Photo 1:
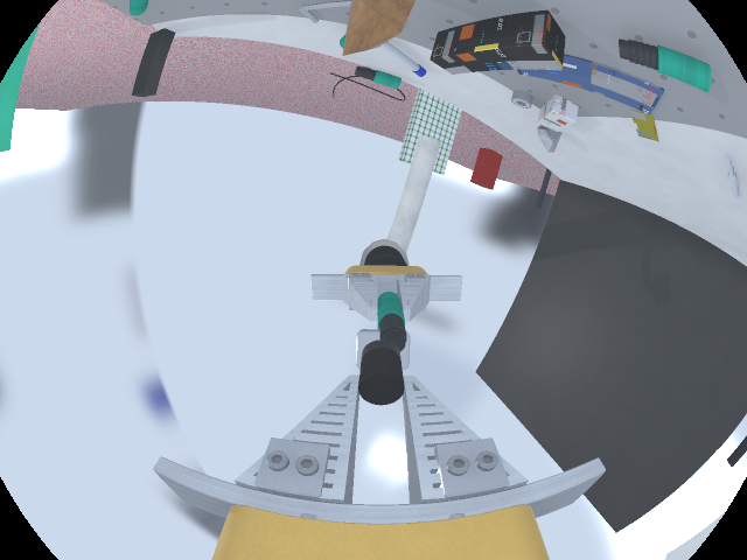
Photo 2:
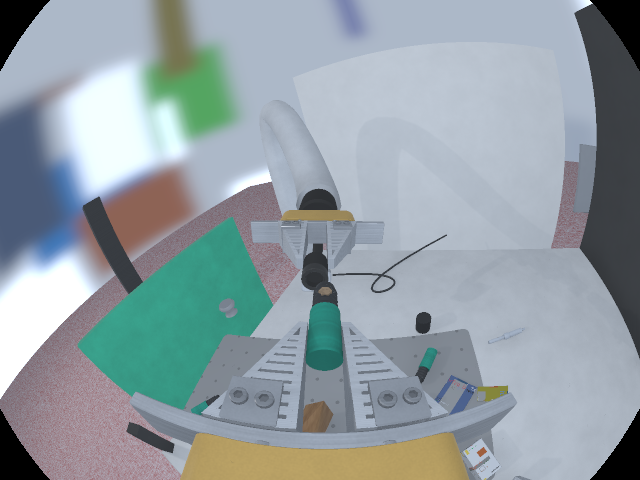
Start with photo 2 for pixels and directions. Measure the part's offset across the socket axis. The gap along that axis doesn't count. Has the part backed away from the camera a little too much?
No
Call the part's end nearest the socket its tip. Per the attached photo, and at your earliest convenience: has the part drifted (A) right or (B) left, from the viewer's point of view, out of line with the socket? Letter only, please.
A
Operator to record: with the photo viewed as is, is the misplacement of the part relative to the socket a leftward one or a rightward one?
Rightward
